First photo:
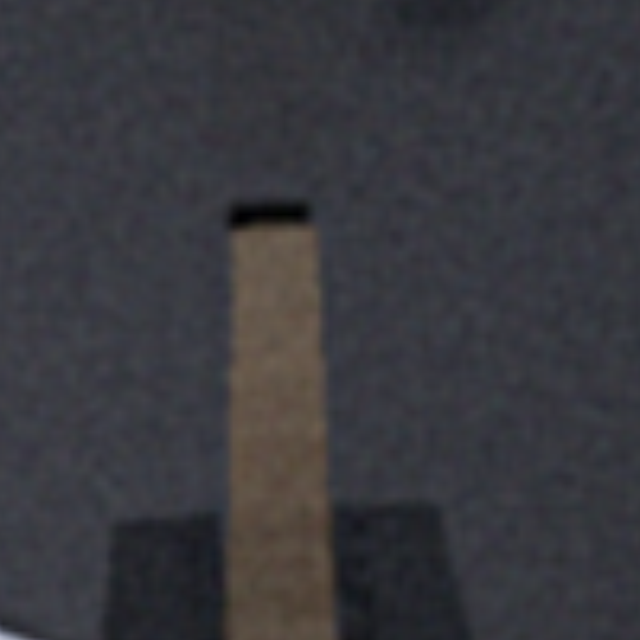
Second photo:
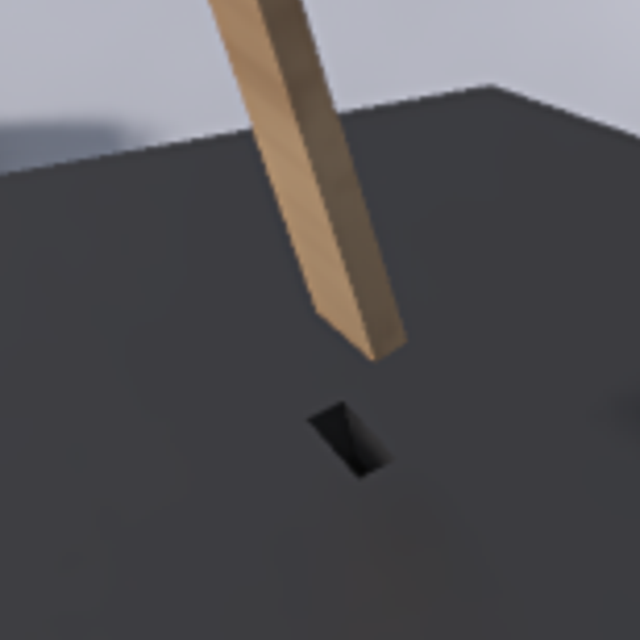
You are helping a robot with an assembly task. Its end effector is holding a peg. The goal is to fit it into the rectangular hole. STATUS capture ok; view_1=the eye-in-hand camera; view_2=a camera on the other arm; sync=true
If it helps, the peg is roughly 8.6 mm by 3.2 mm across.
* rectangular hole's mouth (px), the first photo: (269, 217)
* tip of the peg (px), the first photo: (275, 240)
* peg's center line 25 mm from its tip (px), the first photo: (277, 374)
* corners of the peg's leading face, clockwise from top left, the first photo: (234, 229), (315, 225), (316, 251), (236, 255)
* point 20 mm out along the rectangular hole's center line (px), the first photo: (271, 300)
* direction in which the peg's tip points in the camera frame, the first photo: [0.00, -0.60, 0.80]
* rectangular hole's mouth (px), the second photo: (351, 439)
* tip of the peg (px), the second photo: (361, 326)
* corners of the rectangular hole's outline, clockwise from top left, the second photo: (306, 419), (343, 399), (396, 459), (358, 480)
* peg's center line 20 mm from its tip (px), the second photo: (300, 140)
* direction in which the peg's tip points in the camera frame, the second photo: [0.10, 0.64, 0.76]
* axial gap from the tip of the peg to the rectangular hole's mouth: 12.0 mm
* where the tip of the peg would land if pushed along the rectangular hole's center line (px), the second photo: (383, 426)
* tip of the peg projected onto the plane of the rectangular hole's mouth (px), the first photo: (273, 193)

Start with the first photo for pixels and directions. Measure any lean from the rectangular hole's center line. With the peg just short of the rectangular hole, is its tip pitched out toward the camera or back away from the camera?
Out toward the camera

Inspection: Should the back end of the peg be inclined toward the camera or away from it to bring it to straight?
The back end should be inclined 4.5° toward the camera.

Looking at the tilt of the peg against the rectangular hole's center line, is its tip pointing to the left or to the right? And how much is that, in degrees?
right, 0.6°

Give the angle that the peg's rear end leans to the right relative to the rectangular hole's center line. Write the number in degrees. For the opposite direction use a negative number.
-0.6

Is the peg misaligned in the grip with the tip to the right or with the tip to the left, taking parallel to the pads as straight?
right

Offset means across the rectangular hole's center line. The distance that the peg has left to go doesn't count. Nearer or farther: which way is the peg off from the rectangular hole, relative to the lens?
Nearer

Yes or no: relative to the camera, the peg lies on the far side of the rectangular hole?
No
